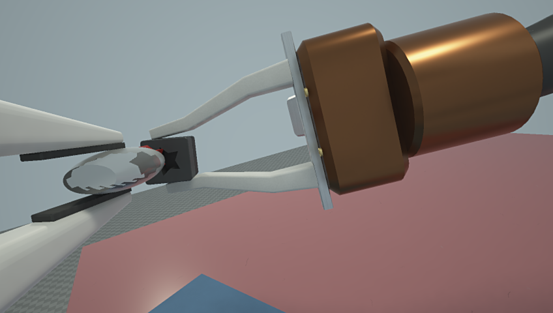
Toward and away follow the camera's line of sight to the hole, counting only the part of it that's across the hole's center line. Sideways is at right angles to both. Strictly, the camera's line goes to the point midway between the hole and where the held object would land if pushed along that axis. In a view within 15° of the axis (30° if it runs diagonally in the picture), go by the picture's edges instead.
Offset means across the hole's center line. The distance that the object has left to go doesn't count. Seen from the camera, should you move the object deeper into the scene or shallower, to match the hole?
Shallower
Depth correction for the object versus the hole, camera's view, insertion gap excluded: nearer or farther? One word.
nearer
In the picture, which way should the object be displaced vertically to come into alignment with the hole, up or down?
Down
